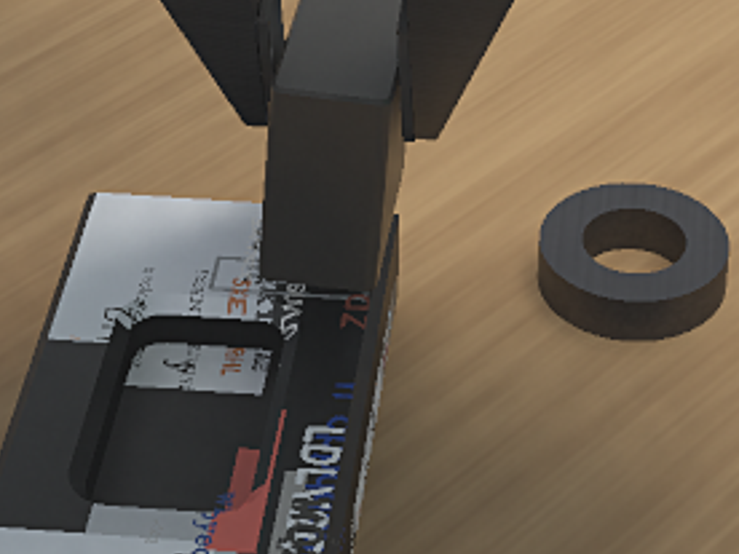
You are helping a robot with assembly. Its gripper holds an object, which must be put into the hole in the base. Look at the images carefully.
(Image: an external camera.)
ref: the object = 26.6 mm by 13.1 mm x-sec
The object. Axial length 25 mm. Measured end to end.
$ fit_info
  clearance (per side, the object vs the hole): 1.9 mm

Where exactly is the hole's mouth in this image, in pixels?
(188, 397)

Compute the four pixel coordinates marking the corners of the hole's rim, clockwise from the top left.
(136, 300), (288, 310), (245, 503), (78, 491)

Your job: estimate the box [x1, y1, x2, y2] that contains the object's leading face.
[260, 156, 400, 293]

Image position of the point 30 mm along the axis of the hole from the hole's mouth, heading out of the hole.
(180, 167)

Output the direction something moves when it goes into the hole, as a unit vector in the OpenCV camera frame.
[-0.04, 0.88, 0.48]

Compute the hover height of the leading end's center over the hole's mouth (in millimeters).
3.7

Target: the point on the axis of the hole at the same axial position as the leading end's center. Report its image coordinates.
(187, 369)

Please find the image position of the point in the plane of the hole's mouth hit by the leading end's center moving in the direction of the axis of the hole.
(332, 248)

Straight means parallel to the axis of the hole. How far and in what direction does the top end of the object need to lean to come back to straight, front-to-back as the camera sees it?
4° toward the camera

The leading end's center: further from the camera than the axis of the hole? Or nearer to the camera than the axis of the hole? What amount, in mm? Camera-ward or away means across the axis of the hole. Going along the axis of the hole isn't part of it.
24.4 mm further

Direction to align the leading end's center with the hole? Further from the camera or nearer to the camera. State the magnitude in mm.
24.4 mm nearer

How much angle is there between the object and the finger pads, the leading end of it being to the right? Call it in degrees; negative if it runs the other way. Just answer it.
-3

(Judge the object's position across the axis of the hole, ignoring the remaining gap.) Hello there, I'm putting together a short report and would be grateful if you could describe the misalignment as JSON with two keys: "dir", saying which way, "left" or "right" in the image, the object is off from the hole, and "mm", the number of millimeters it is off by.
{"dir": "right", "mm": 16.1}

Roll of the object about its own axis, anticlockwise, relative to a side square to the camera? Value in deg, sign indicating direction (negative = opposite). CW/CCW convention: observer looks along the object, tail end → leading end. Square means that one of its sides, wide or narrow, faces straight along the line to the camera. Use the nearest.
-6
